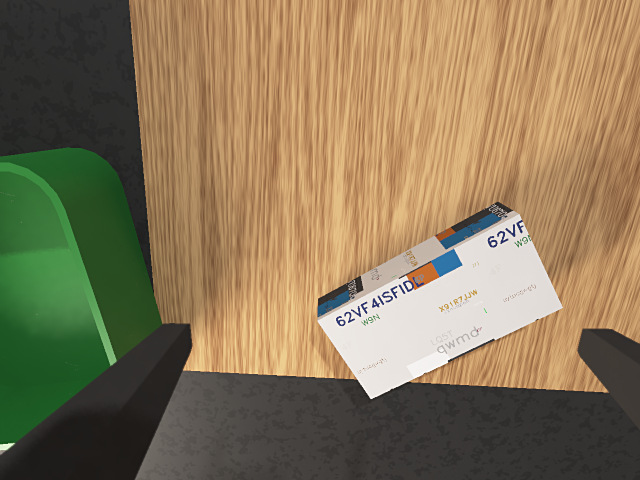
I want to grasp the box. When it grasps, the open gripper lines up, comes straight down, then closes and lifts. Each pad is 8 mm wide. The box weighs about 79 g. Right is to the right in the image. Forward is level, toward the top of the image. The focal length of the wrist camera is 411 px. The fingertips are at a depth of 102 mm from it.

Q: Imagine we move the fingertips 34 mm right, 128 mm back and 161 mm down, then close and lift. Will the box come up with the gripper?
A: No.

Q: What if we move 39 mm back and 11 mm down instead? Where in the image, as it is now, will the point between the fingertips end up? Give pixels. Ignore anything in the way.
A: (373, 428)

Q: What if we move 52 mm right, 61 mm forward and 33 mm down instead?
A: (572, 77)

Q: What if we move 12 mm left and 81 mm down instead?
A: (331, 234)

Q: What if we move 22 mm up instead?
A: (400, 397)

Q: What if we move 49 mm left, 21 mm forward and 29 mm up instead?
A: (119, 319)

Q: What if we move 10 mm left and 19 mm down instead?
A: (340, 300)

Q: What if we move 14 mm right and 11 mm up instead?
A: (454, 365)

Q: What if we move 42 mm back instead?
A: (377, 468)
